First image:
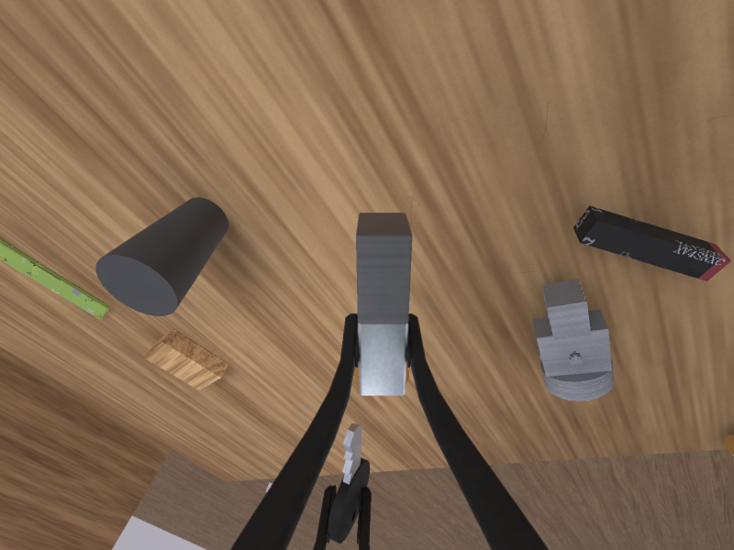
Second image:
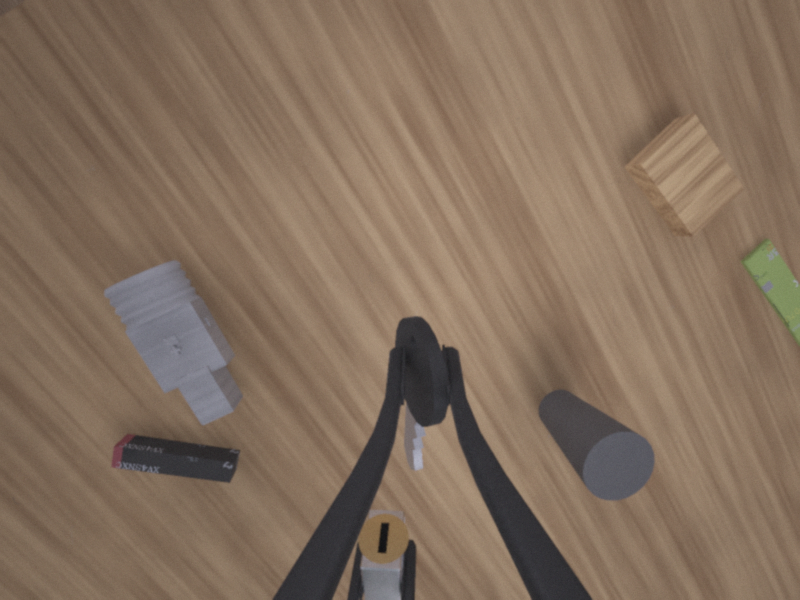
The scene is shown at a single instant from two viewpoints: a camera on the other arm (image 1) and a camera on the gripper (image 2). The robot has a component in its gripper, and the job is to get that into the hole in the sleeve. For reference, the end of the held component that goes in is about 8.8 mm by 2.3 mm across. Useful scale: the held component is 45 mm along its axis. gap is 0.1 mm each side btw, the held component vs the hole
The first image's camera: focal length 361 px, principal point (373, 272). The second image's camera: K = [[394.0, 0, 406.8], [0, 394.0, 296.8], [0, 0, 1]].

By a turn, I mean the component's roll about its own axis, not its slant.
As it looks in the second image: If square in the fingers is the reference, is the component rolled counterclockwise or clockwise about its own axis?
counterclockwise
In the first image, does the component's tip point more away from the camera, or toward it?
toward
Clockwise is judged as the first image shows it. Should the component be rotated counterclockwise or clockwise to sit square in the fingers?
counterclockwise
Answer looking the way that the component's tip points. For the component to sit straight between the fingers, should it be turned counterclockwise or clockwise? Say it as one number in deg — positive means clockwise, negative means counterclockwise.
21
